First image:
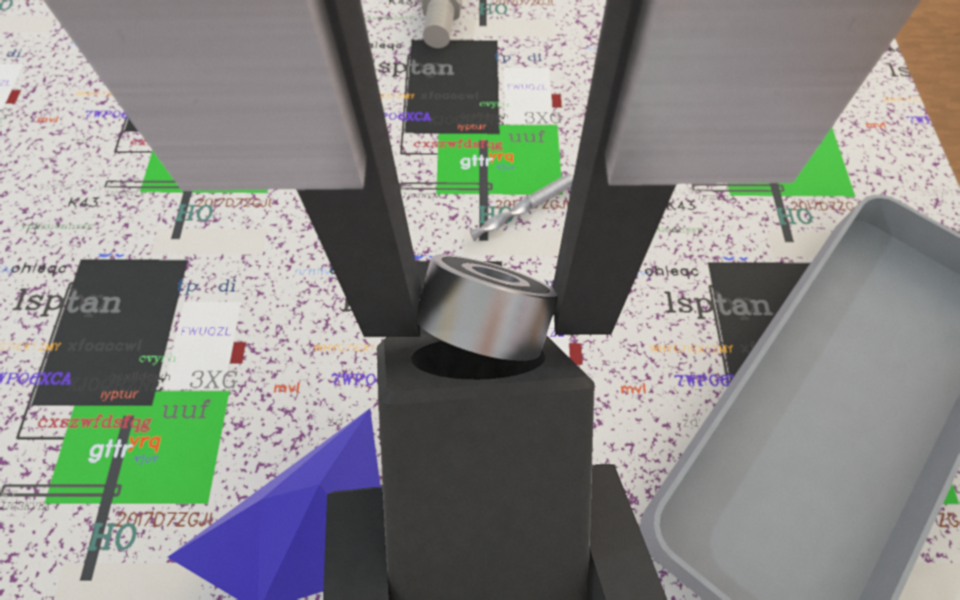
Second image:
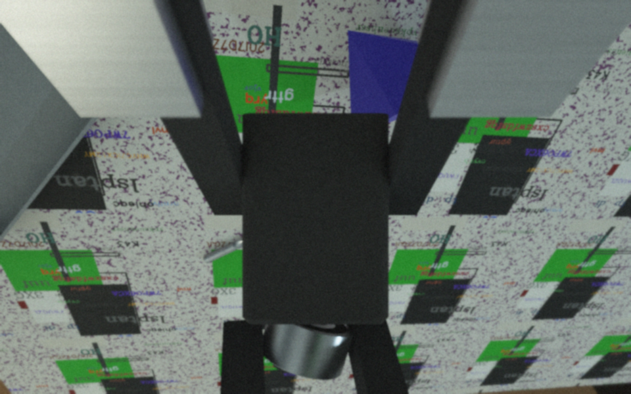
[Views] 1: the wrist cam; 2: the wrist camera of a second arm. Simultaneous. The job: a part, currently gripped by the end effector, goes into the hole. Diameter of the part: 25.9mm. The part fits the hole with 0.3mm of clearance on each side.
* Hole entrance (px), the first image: (478, 355)
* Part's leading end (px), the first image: (478, 333)
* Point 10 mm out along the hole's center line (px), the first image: (477, 306)
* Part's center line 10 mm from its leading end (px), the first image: (492, 286)
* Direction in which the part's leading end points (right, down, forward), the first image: [-0.28, 0.94, 0.20]
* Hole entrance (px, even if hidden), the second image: (313, 307)
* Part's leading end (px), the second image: (312, 318)
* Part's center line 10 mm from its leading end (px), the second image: (302, 350)
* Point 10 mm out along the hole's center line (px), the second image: (313, 340)
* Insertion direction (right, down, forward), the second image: [0.00, -1.00, 0.00]
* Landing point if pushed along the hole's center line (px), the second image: (312, 305)
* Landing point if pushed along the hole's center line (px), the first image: (478, 352)
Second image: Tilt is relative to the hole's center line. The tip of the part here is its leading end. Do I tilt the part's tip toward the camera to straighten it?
Yes.
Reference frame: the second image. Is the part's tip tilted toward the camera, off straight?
No.
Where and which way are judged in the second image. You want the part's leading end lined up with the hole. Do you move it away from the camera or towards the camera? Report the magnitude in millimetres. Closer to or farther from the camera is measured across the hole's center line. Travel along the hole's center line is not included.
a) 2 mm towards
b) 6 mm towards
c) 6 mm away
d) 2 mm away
a
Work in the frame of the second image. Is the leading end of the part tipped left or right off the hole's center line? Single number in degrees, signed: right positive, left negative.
17.0
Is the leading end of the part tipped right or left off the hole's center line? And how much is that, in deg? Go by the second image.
Right, 17.0 degrees
